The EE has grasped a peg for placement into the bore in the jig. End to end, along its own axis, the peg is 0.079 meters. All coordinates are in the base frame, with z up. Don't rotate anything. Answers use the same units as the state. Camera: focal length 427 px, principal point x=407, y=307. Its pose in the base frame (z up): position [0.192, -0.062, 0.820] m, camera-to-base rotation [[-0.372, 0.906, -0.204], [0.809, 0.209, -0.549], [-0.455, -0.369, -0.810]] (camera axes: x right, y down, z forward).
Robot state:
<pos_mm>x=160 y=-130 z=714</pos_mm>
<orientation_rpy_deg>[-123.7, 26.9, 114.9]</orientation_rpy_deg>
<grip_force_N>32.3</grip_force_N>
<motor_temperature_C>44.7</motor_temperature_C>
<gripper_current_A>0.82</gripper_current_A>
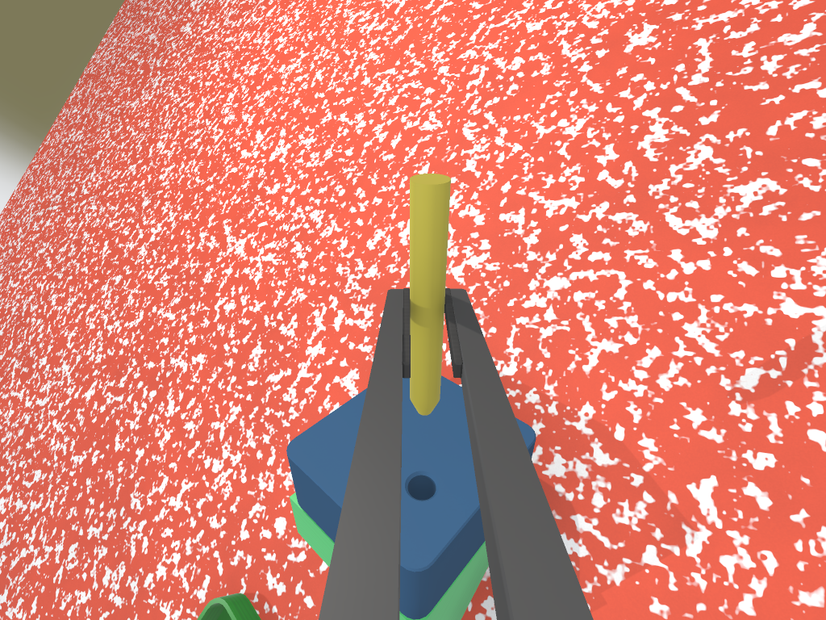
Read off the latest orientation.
[-123.7, 26.9, 114.9]

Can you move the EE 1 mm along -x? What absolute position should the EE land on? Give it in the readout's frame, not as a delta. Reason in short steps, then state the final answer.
Now at x=160 y=-130 z=714
Move by x=-1 y=0 z=0
x: 160 - 1 = 159
y: -130 + 0 = -130
z: 714 + 0 = 714
Final answer: x=159 y=-130 z=714
